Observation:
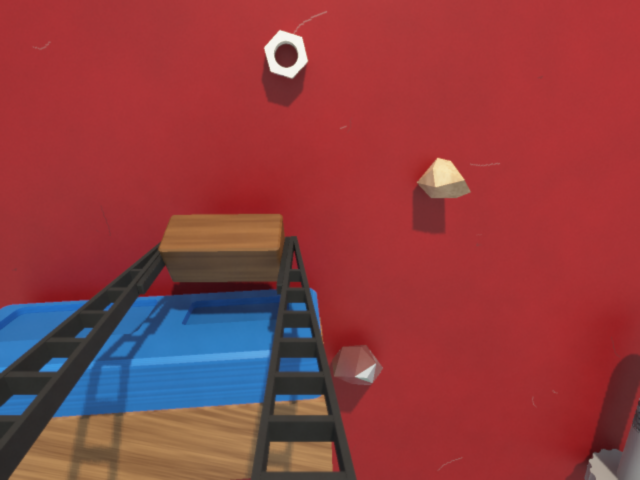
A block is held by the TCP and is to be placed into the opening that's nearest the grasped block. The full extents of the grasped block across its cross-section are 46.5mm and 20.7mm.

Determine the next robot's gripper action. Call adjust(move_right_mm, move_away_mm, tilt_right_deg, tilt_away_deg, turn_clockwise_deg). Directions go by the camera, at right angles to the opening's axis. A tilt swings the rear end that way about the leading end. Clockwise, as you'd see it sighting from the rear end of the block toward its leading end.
adjust(1.3, 2.2, 5, 26, -4)
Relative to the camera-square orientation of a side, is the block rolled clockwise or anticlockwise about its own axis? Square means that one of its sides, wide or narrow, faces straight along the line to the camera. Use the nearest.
clockwise
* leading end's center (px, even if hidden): (231, 263)
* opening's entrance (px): (239, 309)
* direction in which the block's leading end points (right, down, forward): [0.01, 0.70, 0.72]
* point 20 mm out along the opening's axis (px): (235, 269)
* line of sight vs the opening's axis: 61.8 degrees
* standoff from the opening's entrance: 24 mm
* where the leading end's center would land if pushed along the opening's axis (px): (237, 312)
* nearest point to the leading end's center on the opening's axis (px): (234, 261)
